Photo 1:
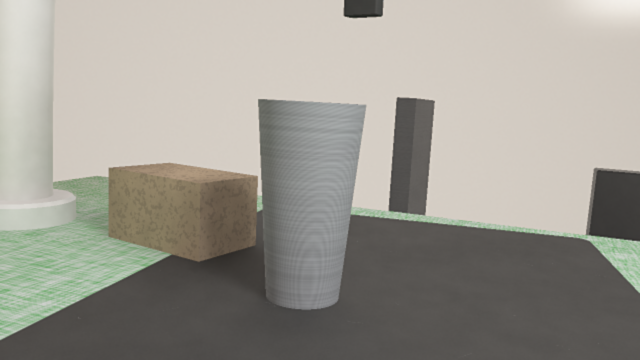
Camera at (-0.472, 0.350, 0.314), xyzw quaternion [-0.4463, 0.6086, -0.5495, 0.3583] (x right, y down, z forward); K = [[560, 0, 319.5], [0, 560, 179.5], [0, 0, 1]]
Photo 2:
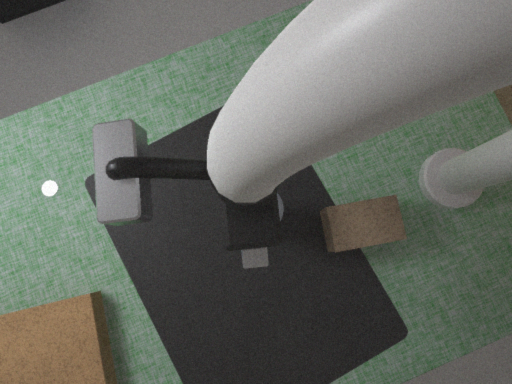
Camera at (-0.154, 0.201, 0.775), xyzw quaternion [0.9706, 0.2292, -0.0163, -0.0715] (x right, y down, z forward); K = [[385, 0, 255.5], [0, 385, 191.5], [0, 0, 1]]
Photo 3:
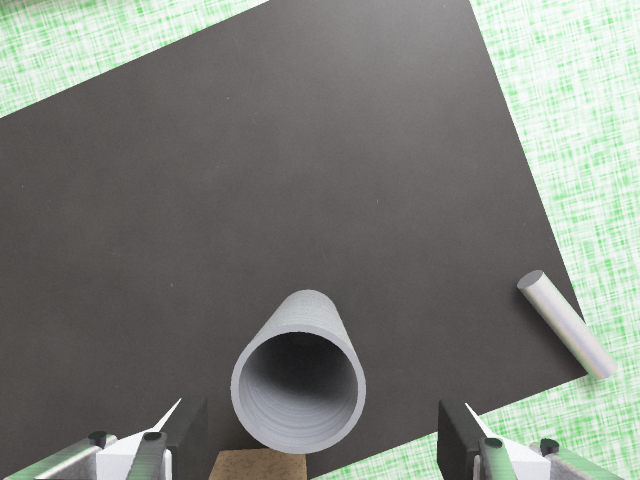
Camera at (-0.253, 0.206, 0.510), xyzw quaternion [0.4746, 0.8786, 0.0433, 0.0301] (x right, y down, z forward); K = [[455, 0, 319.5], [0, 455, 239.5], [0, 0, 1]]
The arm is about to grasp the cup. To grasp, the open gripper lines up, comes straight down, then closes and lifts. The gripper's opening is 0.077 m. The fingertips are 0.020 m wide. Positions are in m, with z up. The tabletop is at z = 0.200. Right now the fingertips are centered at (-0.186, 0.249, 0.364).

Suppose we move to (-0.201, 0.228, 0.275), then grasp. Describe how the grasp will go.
A finger catches its edge, and pushes it aside.

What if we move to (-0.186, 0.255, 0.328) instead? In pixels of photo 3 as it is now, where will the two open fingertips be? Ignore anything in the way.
(243, 389) and (428, 392)

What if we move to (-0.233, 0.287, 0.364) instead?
(380, 374) and (614, 378)

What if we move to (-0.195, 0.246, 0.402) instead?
(178, 471) and (484, 476)

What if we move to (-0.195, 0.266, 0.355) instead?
(267, 419) and (483, 422)
